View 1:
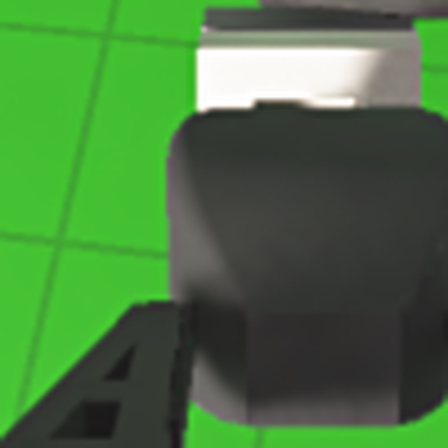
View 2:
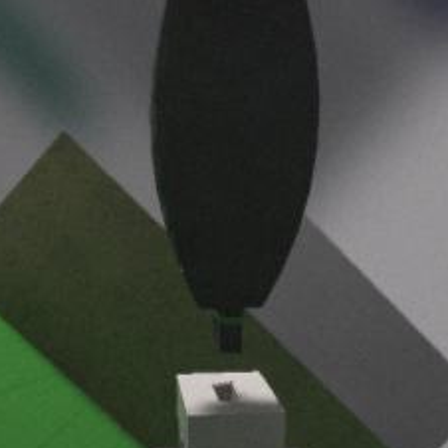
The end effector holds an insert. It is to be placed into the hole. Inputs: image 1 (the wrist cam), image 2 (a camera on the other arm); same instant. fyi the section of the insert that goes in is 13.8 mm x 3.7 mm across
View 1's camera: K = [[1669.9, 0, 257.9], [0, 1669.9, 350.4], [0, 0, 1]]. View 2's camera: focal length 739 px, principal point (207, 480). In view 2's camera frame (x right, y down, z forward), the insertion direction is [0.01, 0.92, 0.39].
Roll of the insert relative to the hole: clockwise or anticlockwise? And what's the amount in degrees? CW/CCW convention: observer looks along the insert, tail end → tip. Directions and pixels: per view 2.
0.0°
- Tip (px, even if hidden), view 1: (310, 137)
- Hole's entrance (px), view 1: (309, 115)
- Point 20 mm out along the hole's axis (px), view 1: (312, 167)
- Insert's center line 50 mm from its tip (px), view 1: (319, 303)
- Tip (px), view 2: (226, 345)
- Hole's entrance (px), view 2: (226, 391)
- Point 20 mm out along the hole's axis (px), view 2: (227, 282)
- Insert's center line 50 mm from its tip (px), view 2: (227, 30)
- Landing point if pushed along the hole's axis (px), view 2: (226, 391)
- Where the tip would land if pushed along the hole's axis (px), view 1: (309, 115)
